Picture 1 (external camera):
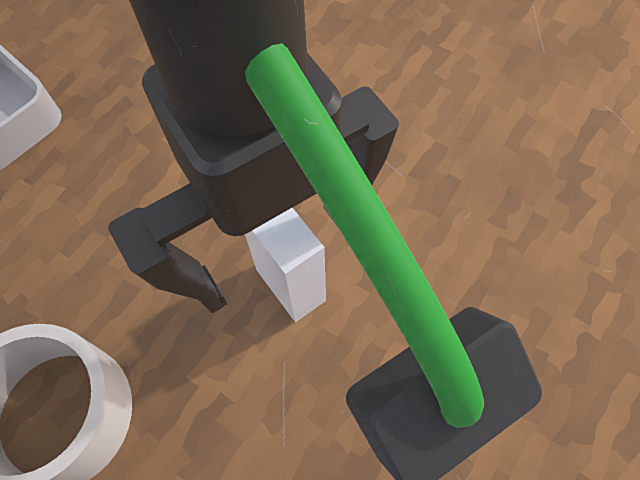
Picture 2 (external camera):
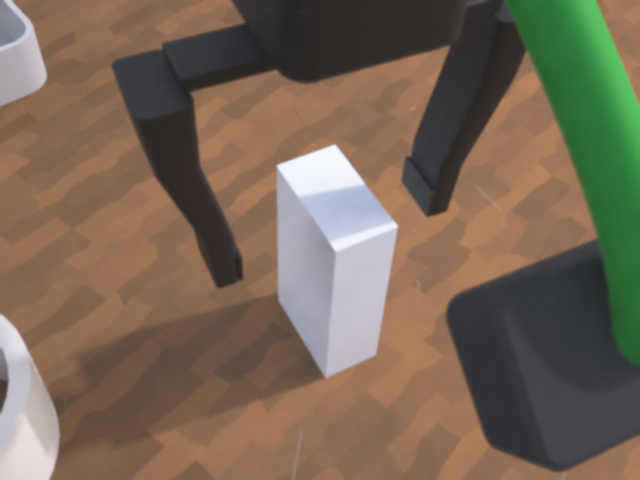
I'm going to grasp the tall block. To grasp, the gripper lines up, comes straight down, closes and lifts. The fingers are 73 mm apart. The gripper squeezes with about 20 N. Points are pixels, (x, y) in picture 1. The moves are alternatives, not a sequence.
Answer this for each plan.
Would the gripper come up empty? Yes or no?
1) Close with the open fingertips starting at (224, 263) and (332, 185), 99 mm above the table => Yes
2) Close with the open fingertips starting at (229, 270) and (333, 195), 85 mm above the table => No
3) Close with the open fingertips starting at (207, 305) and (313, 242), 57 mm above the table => No
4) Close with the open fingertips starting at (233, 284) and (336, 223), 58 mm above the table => No
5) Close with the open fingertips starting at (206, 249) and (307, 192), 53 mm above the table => No
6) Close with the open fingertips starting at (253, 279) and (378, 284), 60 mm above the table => Yes
